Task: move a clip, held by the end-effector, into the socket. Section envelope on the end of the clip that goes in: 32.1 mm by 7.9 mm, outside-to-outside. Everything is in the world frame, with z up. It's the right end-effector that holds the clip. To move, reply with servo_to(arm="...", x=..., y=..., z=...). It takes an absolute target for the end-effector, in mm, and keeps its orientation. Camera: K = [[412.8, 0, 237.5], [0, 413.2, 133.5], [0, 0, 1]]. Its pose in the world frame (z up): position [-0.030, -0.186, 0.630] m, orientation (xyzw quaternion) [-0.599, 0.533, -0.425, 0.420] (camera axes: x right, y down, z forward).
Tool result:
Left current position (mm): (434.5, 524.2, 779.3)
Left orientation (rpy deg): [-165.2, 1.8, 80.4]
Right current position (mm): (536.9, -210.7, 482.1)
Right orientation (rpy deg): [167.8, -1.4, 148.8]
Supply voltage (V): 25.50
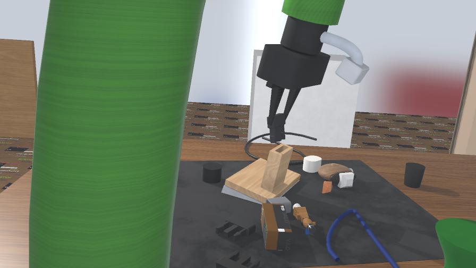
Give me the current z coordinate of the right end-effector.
482.1
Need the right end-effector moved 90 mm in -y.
servo_to(arm="right", x=536.9, y=-300.7, z=482.1)
